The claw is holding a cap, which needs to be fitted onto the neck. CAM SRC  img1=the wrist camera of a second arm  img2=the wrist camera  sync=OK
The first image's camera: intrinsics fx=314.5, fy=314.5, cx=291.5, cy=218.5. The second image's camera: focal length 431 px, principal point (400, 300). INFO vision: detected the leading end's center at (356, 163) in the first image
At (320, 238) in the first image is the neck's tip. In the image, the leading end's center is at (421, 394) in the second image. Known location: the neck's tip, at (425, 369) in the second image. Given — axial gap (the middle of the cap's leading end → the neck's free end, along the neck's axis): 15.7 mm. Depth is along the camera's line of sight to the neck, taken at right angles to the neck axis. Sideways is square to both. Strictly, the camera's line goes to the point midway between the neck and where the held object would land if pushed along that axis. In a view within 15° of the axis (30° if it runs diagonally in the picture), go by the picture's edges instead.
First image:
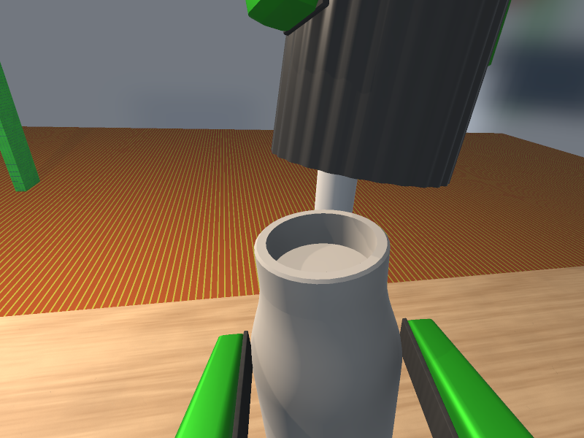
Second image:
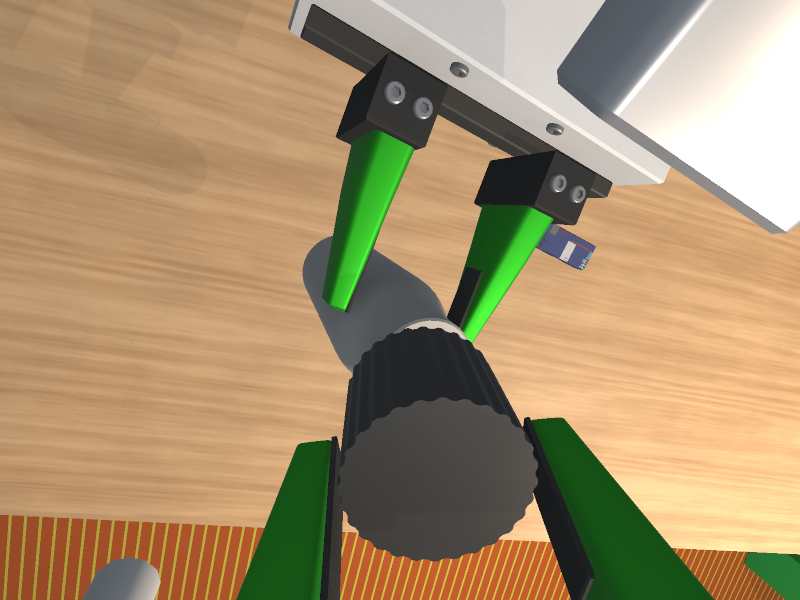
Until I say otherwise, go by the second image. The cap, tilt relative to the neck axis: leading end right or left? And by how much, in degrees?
right, 13.6°
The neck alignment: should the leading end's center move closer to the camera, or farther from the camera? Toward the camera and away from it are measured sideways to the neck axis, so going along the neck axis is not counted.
farther
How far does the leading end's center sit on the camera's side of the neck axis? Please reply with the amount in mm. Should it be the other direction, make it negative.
6.1
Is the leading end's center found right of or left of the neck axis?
left
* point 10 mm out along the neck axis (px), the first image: (318, 195)
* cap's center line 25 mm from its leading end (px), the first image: (389, 15)
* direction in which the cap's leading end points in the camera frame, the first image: [-0.15, 0.93, 0.33]
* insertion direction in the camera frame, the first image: [0.07, 0.88, 0.47]
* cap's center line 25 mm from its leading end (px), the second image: (436, 471)
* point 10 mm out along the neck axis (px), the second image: (440, 386)
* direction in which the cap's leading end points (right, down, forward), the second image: [-0.05, -0.32, 0.94]
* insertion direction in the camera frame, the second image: [-0.32, -0.28, 0.91]
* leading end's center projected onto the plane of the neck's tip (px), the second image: (399, 365)
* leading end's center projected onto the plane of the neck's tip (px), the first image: (355, 233)
